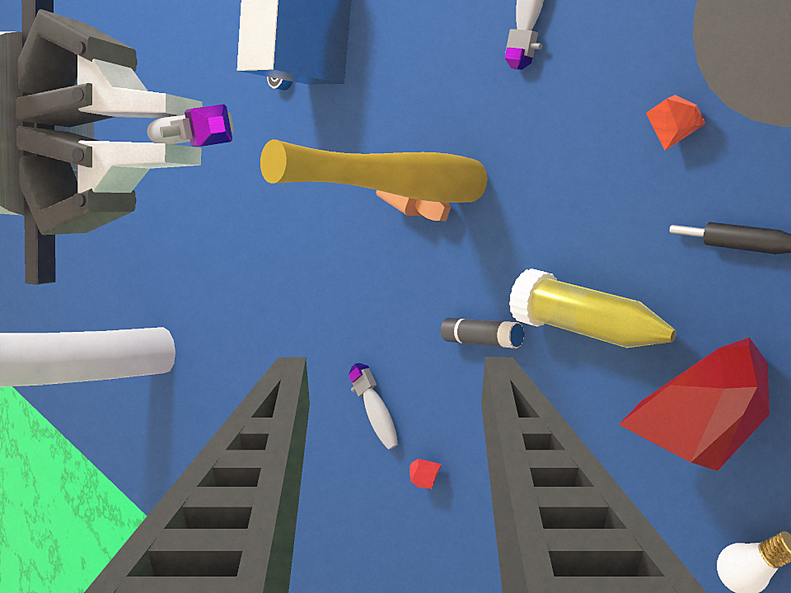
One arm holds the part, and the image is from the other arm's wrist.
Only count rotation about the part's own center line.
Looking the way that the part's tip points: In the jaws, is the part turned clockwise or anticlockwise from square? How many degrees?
Clockwise, 13°

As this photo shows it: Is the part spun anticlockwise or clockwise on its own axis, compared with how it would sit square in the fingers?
Anticlockwise

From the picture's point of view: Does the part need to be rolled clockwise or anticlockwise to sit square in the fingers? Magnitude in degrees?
Clockwise, 13°

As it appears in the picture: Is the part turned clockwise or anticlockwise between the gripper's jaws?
Anticlockwise
